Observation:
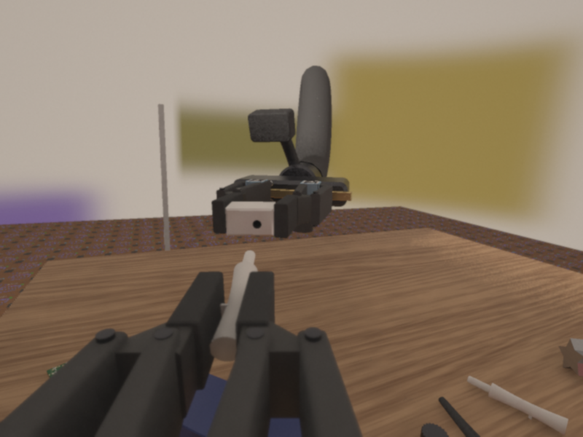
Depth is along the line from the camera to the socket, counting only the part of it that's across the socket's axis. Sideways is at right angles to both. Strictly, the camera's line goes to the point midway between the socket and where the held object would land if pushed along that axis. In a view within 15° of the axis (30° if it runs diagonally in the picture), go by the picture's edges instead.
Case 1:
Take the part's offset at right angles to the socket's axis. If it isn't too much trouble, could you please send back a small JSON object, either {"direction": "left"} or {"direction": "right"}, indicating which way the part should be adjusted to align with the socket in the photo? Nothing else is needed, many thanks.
{"direction": "left"}

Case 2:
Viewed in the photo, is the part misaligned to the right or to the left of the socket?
Right

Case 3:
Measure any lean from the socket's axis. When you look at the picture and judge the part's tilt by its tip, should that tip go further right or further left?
The tip should go further right.

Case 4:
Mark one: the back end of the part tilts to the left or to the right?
right

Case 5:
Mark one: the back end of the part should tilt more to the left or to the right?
left

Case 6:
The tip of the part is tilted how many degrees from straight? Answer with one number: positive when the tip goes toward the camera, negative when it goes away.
+8°

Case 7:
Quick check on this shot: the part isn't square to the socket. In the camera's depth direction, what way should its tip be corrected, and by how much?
Away from the camera, 8°
